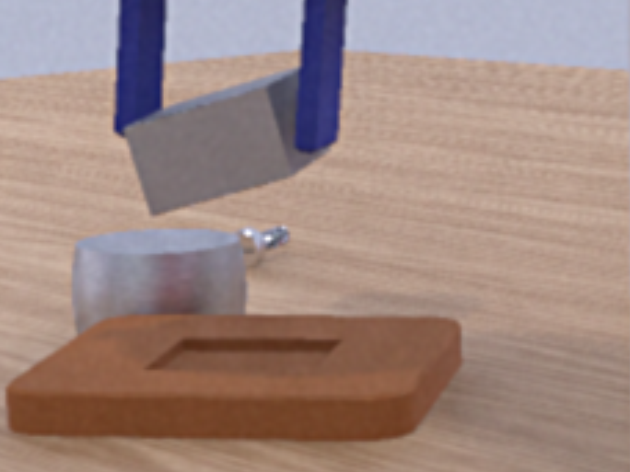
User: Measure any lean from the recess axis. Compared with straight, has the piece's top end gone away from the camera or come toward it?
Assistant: Away
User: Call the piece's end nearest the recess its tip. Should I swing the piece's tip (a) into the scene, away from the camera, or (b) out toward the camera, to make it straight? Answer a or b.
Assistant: a
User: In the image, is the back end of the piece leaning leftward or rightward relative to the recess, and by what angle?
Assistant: Leftward, 15.4°
